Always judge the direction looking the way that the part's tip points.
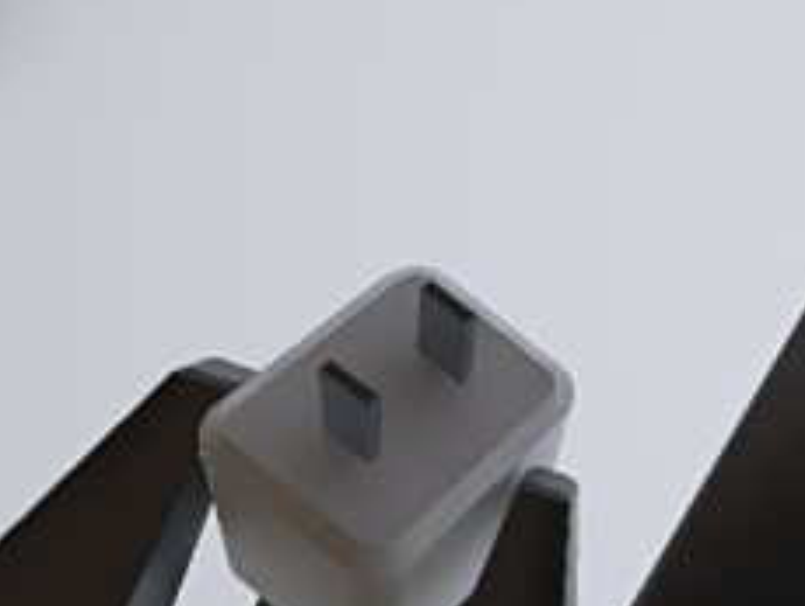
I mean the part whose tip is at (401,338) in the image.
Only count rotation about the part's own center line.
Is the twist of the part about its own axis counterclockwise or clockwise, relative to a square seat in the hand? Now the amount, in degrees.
counterclockwise, 21 degrees
